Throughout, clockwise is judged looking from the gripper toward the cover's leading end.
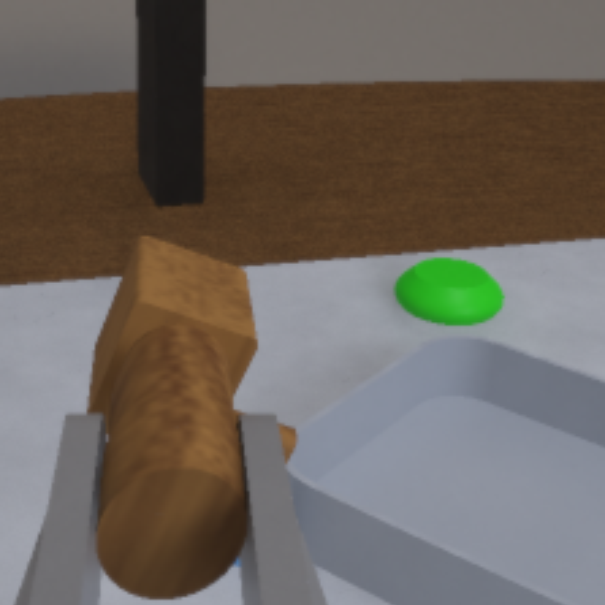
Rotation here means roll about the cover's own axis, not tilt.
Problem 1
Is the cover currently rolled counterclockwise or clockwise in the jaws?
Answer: Clockwise
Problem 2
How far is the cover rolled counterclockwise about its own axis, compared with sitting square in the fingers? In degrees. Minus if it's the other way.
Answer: -21
